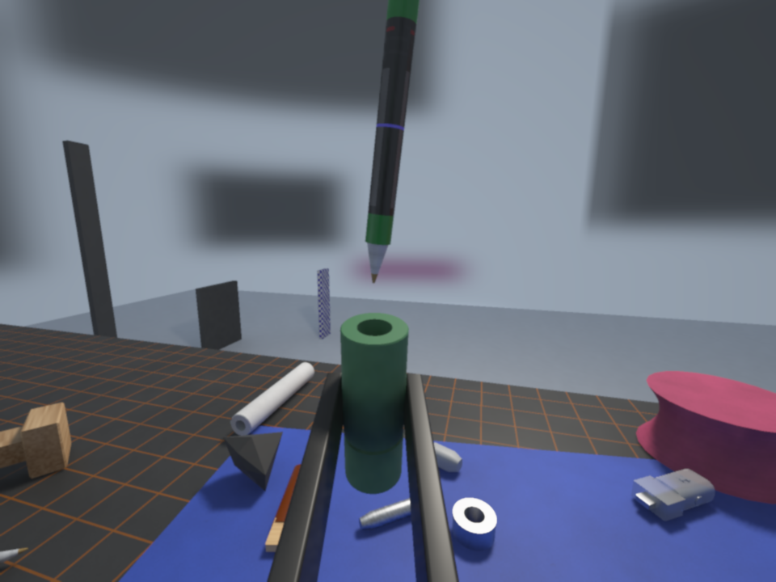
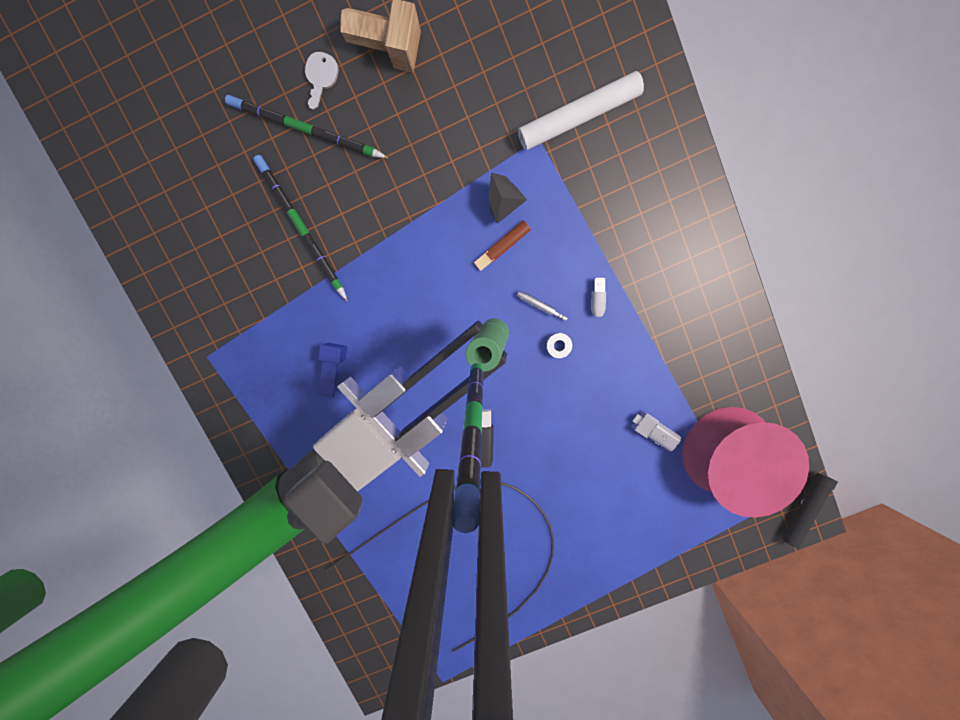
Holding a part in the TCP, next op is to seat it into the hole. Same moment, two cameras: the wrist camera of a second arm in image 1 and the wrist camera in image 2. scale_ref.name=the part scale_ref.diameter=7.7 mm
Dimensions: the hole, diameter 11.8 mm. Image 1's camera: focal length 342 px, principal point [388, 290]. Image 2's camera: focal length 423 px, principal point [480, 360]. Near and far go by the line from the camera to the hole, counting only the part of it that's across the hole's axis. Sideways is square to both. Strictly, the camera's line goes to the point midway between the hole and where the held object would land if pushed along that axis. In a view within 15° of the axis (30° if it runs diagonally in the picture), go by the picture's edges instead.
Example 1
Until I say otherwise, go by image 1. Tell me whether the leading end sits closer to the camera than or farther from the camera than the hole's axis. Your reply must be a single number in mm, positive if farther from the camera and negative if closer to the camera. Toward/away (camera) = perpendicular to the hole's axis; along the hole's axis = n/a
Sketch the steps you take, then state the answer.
Image 1: leading end at [373, 282], hole at [374, 327]
Image 2: leading end at [477, 362], hole at [482, 354]
Let g be the gap along the axis, d the offset away from image 1's camera, and s the offset to the right in image 1
s ≈ -0.4 mm
In image 1 it looks 13.6 mm out along the axis: 0.88 g + 0.47 d = 13.6
In image 2 it looks 5.6 mm out along the axis: 0.31 g - 0.88 d + 0.35 s = 5.6
Solving: g = 15.9 mm, d = -0.9 mm
So: -0.9
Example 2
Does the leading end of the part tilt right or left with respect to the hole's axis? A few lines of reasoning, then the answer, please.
Leading end at [373, 282]
50 mm back along its center line: [392, 102]
If it were straight, that would be at [374, 98]
The difference has a component of 18.6 px right
At about 3.85 px/mm, that's 18.6 / 3.85 = 4.8 mm
Its rear end leans asin(4.8 / 50) = 6° that way, so its leading end points left
So: Left
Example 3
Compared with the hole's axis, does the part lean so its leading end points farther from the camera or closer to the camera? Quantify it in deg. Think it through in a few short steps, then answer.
If it were straight, the part would be seen about 69° from end-on
It's seen about 74° from end-on
Its rear end leans 74 - 69 = 5° farther from the camera, so its leading end points closer to the camera
So: 5 degrees closer
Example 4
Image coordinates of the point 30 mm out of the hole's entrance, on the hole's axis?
[375, 237]
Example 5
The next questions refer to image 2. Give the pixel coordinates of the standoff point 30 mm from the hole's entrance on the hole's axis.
[475, 369]
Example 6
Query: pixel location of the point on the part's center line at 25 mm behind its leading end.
[476, 376]
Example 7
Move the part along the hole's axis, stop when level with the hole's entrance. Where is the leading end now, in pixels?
[481, 355]
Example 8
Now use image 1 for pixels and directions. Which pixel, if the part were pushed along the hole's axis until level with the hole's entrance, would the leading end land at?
[373, 328]
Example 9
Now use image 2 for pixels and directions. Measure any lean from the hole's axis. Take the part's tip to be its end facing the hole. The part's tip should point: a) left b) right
b
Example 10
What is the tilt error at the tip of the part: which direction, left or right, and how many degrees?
Left, 7°
